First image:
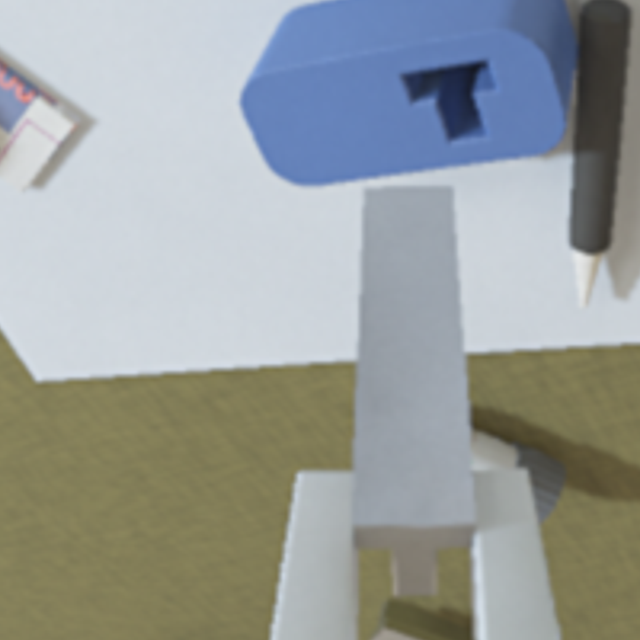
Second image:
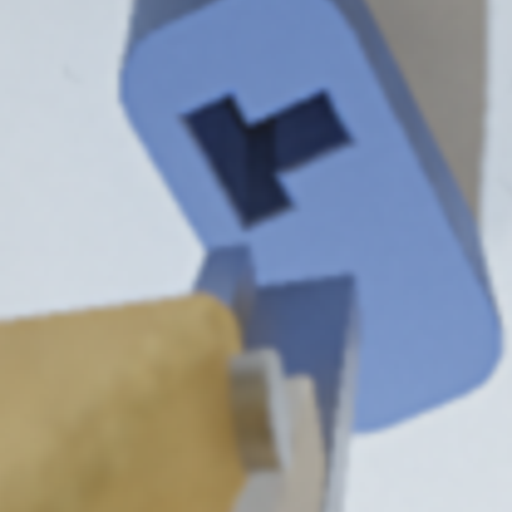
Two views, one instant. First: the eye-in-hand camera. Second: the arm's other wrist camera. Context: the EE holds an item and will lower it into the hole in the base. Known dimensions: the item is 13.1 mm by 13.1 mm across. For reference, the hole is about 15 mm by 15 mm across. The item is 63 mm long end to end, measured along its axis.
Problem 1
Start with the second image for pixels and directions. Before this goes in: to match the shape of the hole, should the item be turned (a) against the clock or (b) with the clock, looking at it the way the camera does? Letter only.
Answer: a
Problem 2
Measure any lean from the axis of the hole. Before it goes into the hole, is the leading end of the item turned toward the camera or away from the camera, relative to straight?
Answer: away
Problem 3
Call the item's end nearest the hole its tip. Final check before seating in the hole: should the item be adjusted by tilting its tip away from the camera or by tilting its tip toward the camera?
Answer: It should be adjusted by tilting its tip 11° toward the camera.
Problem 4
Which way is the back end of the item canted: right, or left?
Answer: It's canted left.
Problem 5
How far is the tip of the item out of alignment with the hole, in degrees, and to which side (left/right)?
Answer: 5 degrees, right
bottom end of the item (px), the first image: (408, 220)
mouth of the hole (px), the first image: (456, 104)
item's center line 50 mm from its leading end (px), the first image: (413, 476)
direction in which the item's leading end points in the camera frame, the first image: [-0.01, -0.70, 0.71]
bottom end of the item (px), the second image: (288, 305)
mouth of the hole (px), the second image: (276, 144)
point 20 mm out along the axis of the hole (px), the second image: (278, 230)
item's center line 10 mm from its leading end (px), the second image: (280, 343)
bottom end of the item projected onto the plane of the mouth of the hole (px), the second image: (283, 161)
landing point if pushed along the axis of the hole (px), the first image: (444, 105)
